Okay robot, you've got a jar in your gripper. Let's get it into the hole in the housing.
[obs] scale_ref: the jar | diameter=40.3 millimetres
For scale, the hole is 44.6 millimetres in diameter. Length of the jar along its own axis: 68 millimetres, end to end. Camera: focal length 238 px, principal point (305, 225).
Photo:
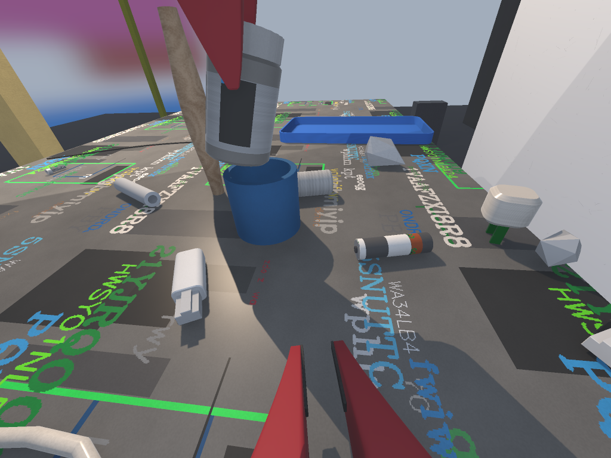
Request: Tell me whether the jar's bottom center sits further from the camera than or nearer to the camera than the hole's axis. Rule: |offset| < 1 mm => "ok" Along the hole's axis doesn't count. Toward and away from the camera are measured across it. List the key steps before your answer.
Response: Bottom at (238, 157), hole at (260, 169)
Gap along the axis ≈ 13.3 mm
Pushed straight in, it lands at (242, 176)
Its miss has a component of 4.1 px nearer to the camera
Scale that way ≈ 0.53 px/mm
Offset = 4.1 / 0.53 = 7.7 mm
So: nearer

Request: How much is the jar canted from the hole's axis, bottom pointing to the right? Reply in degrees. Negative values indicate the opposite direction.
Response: -16
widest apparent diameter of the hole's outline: 62 px
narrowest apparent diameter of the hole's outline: 23 px
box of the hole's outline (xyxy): [229, 158, 290, 182]
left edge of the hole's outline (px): (229, 173)
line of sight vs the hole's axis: 69°
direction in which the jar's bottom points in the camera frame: [-0.21, 0.85, 0.48]
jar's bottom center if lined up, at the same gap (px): (257, 151)
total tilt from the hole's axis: 16°
